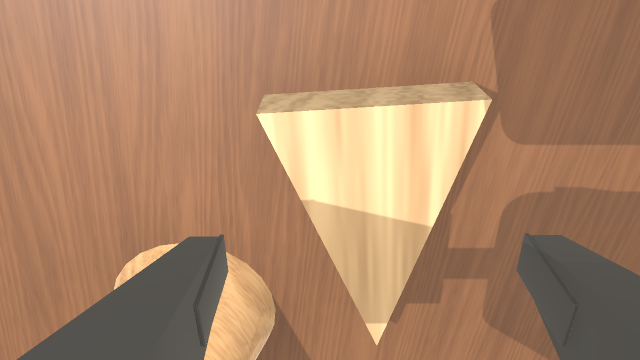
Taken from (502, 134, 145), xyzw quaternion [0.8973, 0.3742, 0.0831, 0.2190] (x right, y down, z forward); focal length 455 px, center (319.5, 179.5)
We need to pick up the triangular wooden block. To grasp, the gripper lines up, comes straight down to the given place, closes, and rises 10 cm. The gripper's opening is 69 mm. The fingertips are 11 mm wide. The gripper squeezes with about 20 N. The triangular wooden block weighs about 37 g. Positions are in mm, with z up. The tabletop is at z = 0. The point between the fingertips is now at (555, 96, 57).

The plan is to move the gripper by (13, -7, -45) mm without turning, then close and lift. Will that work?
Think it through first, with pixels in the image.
Open fingertips: (268, 208) and (473, 207)
Their height above the table: 12 mm
Way in: clear.
The fingers overlap it by 7 mm from their tips.
Width at the pads: 44 mm
Once gripped, the pads press on it about 20° from head-on.
Weight: about 37 g
Center of mass: (371, 187), 6 mm horizontally from the middle of where it's gripped
The pads can hold that.
Answer: Yes.

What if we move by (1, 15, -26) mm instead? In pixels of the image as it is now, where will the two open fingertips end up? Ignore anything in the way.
(283, 168) and (533, 166)

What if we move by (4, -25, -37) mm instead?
(211, 236) and (420, 235)
